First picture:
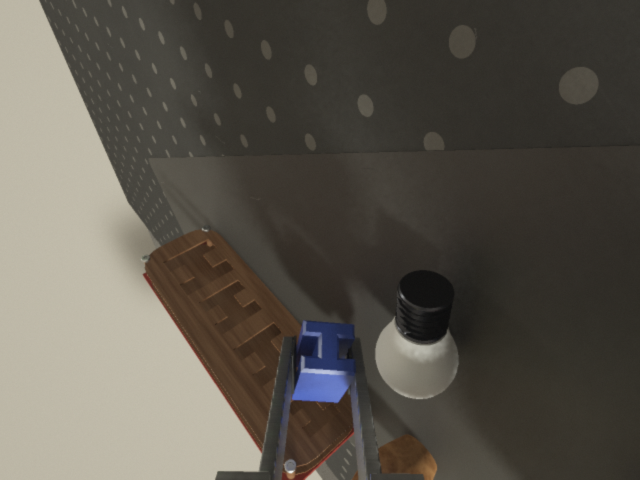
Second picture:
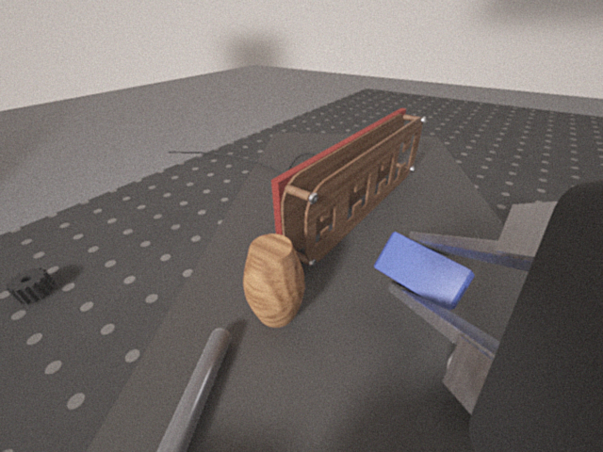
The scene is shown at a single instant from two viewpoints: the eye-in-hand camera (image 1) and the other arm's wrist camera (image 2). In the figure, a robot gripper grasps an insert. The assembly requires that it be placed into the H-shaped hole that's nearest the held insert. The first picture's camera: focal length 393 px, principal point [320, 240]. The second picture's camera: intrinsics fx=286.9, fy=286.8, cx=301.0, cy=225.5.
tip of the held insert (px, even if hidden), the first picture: [315, 378]
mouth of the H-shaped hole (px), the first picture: [312, 408]
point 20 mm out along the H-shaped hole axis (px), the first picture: [313, 396]
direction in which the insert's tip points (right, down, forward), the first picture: [-0.14, 0.59, 0.79]
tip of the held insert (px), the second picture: [388, 251]
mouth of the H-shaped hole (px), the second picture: [325, 224]
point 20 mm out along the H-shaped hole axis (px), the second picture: [352, 235]
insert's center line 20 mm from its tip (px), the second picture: [420, 269]
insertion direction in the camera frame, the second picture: [-0.79, -0.36, 0.50]
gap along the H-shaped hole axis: 44.4 mm
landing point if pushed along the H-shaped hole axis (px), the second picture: [325, 224]
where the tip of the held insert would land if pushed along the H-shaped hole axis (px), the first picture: [312, 409]

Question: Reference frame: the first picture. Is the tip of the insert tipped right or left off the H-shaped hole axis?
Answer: left

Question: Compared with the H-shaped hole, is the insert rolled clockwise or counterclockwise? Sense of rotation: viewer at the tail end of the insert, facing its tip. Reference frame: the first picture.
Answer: clockwise

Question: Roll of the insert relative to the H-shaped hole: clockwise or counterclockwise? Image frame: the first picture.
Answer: clockwise

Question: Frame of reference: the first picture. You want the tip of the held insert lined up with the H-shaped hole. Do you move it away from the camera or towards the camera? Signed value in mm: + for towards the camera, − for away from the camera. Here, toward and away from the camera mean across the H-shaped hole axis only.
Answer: -0.1

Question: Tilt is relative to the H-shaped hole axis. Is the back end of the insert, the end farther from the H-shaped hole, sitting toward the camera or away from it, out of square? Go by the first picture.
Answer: Toward the camera

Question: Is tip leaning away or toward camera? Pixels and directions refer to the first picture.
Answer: away

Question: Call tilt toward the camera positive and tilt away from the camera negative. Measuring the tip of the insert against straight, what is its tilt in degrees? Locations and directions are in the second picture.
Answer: -5°
